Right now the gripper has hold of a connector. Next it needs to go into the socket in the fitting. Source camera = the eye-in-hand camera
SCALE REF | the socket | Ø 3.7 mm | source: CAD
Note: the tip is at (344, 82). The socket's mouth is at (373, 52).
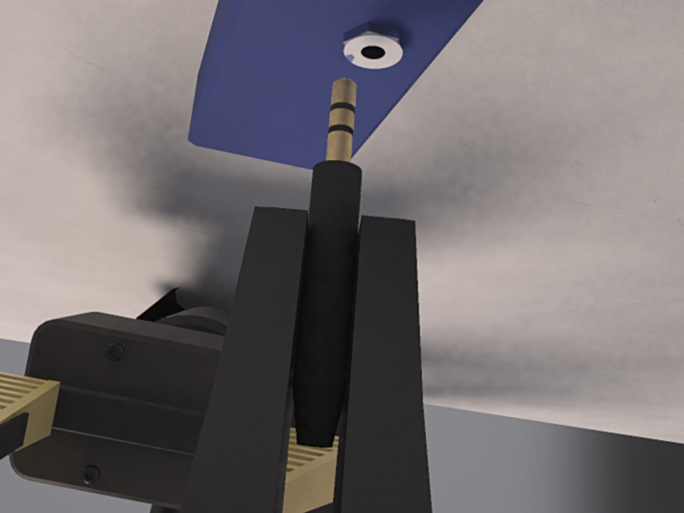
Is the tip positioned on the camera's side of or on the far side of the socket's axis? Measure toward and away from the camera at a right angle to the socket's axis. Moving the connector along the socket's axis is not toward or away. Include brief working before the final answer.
Tip at (344, 82), socket at (373, 52)
Gap along the axis ≈ 6.6 mm
Pushed straight in, it lands at (348, 42)
Its miss has a component of 7.6 px towards the camera
Scale that way ≈ 3.88 px/mm
Offset = 7.6 / 3.88 = 2.0 mm
Answer: Camera's side
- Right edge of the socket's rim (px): (385, 53)
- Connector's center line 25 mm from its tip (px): (331, 244)
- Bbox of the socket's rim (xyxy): [360, 45, 385, 59]
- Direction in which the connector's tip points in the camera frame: [0.09, -0.96, 0.28]
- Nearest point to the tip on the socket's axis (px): (369, 91)
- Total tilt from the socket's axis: 0 degrees
